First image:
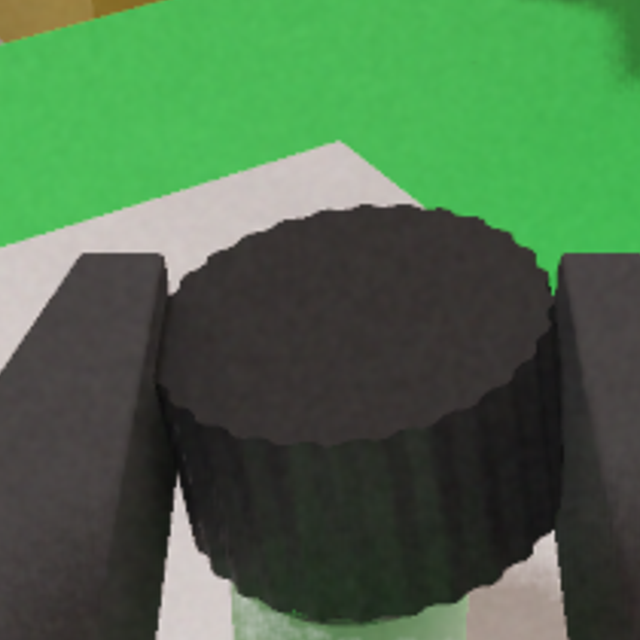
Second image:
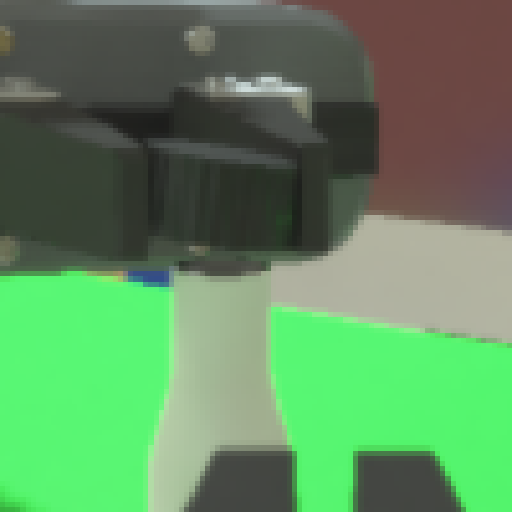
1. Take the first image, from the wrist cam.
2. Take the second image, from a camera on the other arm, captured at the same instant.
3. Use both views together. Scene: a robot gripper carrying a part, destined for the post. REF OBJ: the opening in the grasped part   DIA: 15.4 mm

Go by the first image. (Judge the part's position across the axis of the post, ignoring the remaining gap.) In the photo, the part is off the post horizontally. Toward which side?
The right side
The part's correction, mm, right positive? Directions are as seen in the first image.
-1.6 mm
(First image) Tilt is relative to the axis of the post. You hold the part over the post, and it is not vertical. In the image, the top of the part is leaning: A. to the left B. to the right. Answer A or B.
A
